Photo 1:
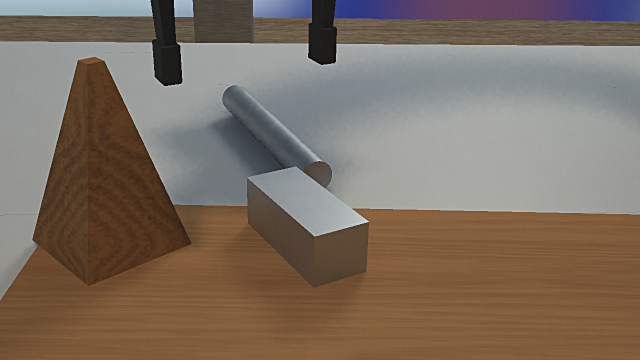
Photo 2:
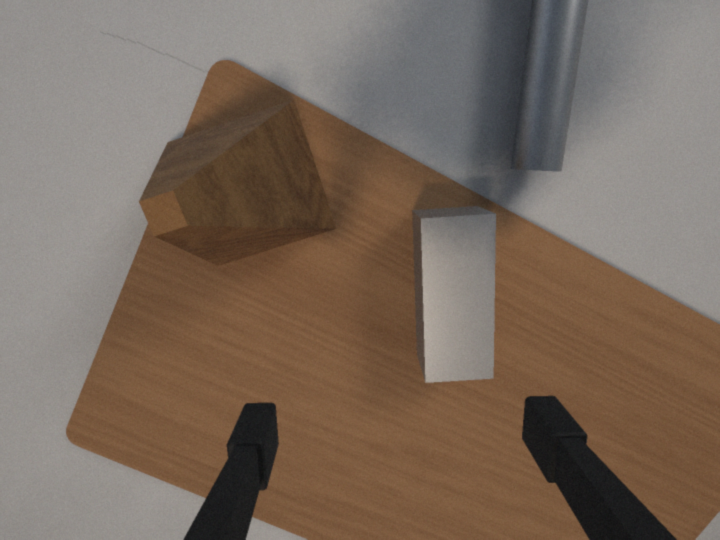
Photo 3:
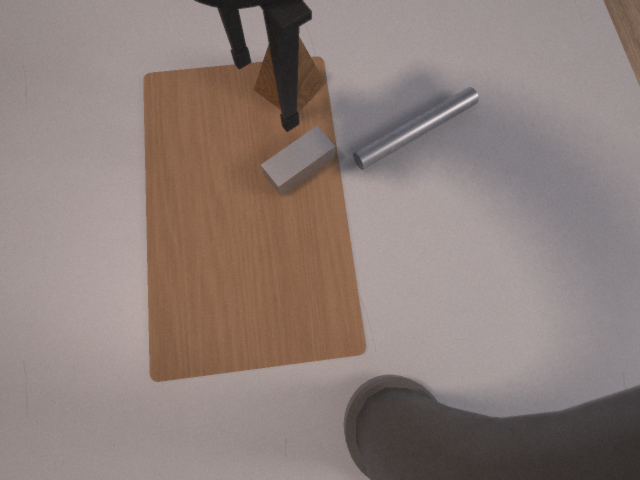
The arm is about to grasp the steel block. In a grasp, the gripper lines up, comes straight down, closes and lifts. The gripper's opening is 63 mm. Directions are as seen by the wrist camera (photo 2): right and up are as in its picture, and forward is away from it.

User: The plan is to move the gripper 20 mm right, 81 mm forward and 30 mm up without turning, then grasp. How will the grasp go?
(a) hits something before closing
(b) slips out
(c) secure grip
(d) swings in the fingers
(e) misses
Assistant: c

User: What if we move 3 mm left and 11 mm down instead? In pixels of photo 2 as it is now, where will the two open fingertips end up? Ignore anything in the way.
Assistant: [264, 467] and [509, 461]

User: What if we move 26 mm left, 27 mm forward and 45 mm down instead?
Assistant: [210, 537] and [408, 532]

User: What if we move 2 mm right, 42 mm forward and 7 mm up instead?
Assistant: [305, 363] and [483, 359]
